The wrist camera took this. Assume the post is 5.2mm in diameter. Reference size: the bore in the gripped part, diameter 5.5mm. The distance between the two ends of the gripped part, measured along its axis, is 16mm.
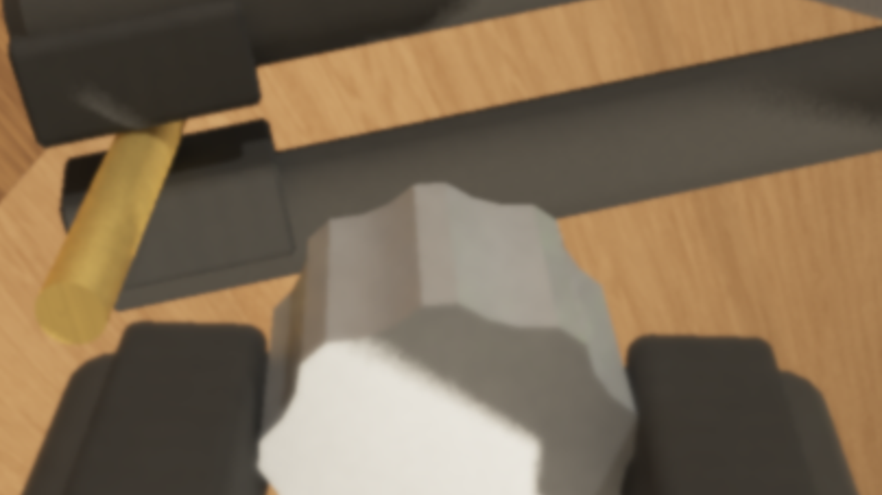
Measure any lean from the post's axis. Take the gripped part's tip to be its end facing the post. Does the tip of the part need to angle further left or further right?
Further right
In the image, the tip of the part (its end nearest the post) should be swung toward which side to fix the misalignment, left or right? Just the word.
right
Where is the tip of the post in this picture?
(70, 314)
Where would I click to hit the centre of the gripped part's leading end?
(439, 332)
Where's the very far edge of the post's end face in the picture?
(66, 343)
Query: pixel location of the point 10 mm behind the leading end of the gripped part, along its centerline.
(446, 413)
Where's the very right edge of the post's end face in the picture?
(106, 322)
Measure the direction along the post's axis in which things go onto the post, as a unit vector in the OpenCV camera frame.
[0.03, -0.57, 0.82]
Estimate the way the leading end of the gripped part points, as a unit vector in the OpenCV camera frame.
[-0.04, -0.57, 0.82]
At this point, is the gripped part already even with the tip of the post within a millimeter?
Yes
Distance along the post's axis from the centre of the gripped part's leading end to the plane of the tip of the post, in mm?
0.9 mm
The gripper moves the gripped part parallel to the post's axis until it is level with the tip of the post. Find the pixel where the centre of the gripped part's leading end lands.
(439, 326)
